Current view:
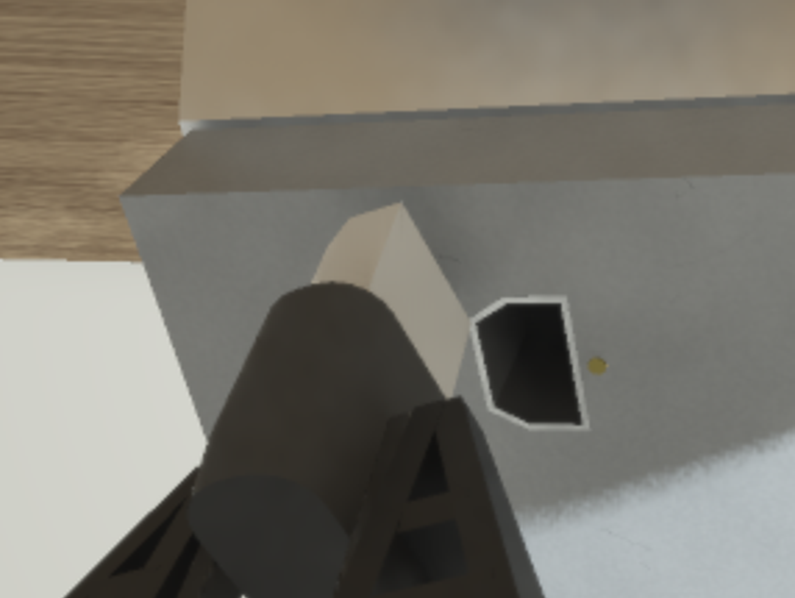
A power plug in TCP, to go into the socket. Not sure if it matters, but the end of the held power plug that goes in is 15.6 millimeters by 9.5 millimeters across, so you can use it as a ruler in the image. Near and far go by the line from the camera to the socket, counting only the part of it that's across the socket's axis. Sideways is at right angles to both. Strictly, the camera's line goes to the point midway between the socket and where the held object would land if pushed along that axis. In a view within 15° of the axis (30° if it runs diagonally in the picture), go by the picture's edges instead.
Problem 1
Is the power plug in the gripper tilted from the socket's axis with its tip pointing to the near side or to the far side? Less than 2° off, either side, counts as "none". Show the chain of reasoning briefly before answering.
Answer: If it were straight, the power plug would be seen about 37° from end-on
It's seen about 38° from end-on
Its tail end leans 38 - 37 = 1° to the far side, so its tip points to the near side
=> none
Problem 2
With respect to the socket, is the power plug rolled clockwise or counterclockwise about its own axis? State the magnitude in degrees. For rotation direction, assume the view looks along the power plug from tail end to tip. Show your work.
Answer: Across its tip, its midline runs from (354,287) to (438,263)
Matched to the socket, that would run from (350,279) to (441,272)
So it's rolled about 14° counterclockwise
=> counterclockwise, 14°
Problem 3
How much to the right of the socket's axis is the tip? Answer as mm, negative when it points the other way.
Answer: -16.4
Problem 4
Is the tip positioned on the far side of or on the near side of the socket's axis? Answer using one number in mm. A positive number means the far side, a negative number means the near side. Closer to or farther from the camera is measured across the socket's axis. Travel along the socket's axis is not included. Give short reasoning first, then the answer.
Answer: Tip at (395,275), socket at (528,365)
Gap along the axis ≈ 4.8 mm
Pushed straight in, it lands at (410,251)
Its miss has a component of 49.5 px to the near side
Scale that way ≈ 7.6 px/mm
Offset = 49.5 / 7.6 = 6.5 mm
=> -6.5
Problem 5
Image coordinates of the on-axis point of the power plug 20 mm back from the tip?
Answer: (347,409)
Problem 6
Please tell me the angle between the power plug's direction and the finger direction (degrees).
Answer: 0°
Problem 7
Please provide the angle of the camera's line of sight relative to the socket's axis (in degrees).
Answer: 38°
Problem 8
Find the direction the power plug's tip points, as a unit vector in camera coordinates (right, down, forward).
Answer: [0.04, -0.57, 0.82]
